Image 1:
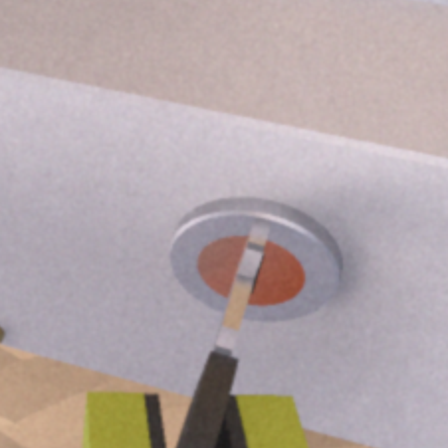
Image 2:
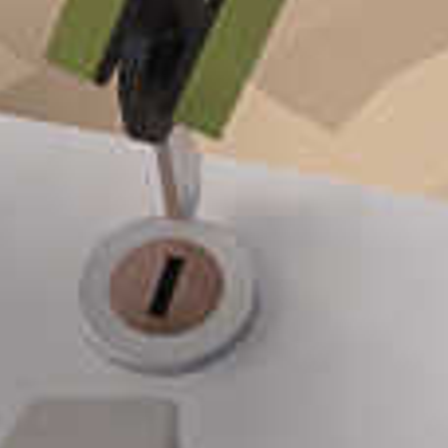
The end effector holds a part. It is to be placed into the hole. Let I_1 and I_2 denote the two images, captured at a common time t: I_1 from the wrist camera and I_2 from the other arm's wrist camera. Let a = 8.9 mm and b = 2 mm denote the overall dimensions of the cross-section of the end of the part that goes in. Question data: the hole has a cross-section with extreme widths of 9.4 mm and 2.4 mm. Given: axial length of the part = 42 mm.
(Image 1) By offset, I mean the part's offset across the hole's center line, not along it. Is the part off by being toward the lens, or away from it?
Toward the lens, 11.5 mm.
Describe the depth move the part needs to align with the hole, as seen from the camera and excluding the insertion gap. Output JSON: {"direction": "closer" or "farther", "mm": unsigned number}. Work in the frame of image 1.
{"direction": "farther", "mm": 11.5}
